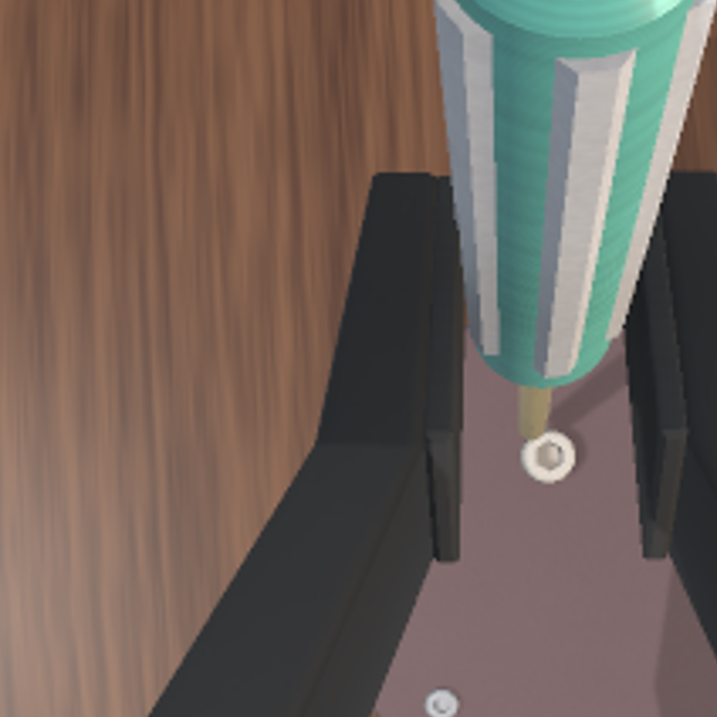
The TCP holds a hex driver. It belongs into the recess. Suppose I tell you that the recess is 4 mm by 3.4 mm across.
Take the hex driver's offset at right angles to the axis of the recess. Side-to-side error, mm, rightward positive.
-2.6 mm
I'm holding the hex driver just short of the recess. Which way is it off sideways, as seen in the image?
Left.
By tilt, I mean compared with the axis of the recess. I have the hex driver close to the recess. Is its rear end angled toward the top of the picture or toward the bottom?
Top
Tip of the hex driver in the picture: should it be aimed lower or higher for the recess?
higher
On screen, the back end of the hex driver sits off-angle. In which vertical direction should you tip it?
Down
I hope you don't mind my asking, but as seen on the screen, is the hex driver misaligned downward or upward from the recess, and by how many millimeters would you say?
Upward, 3.4 mm
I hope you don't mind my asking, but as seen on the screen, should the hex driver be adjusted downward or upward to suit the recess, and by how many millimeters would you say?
Downward, 3.4 mm
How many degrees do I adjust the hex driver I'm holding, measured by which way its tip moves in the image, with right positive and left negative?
-4°
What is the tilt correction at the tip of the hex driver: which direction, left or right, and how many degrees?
Left, 4°
